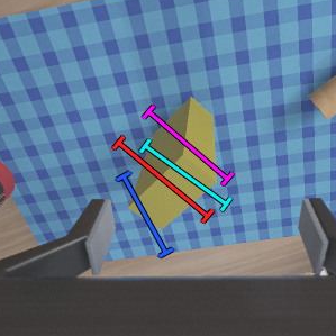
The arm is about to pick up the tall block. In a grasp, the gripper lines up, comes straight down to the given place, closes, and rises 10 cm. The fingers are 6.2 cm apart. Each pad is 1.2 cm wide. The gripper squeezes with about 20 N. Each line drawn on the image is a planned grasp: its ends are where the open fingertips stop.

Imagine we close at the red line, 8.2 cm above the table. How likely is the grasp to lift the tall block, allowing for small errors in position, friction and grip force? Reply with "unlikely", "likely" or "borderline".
likely
